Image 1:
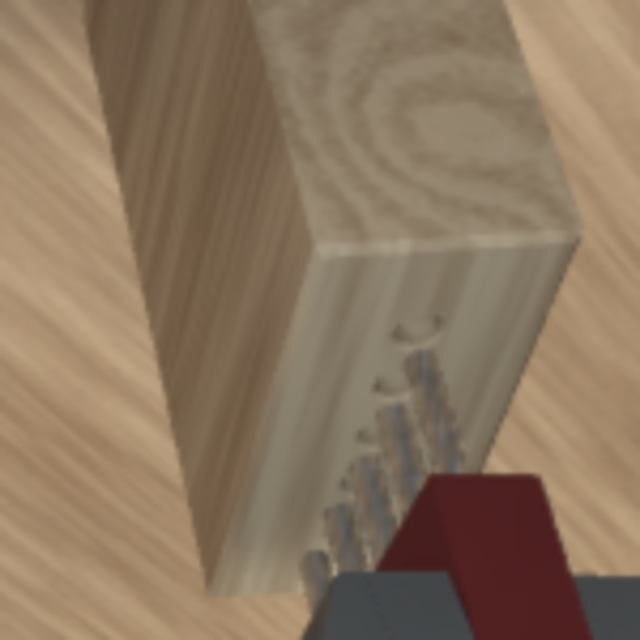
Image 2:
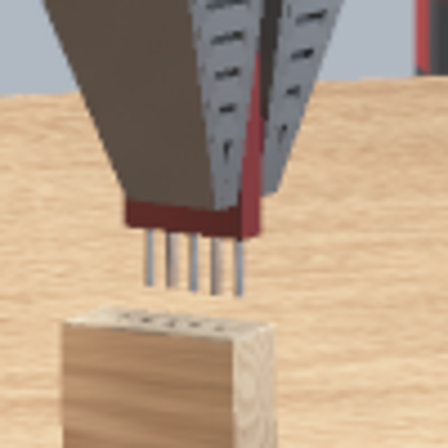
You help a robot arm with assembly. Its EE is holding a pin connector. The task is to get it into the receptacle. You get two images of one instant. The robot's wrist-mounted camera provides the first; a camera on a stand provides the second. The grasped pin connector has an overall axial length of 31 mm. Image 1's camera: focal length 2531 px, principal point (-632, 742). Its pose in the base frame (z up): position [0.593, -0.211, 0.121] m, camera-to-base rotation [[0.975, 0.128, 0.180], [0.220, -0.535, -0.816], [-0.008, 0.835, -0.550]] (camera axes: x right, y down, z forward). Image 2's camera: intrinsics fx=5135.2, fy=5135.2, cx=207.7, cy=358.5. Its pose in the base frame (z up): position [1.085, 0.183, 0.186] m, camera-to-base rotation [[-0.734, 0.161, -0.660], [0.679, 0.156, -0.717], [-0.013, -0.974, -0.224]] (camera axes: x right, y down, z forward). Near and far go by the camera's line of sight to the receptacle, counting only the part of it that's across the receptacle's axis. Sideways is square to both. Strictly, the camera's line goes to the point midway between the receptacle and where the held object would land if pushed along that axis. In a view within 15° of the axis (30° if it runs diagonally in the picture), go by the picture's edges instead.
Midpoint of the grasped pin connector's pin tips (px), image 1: (363, 464)
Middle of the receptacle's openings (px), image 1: (380, 435)
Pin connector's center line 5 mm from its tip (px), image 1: (387, 553)
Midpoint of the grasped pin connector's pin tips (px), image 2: (194, 291)
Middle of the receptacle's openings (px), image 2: (167, 322)
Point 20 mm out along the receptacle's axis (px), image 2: (165, 167)
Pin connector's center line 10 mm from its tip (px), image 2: (192, 214)
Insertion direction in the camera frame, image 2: [0.01, 0.97, 0.22]
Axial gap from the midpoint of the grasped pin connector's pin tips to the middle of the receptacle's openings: 4 mm
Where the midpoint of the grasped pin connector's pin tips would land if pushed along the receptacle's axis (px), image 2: (194, 321)
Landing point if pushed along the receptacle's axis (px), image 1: (346, 399)
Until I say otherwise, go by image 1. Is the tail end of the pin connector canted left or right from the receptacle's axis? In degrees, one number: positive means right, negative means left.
0
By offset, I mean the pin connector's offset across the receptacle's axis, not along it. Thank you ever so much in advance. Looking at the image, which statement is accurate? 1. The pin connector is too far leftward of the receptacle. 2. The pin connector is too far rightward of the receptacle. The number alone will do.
1
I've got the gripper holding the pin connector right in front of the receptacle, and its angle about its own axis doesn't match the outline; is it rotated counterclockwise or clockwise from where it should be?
It's rotated 6° clockwise from where it should be.
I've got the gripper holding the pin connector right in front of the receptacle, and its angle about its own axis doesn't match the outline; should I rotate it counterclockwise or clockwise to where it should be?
Rotate it 6° counterclockwise.
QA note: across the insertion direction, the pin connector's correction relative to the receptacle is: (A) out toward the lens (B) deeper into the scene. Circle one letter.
B
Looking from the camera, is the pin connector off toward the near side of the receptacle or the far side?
Near side
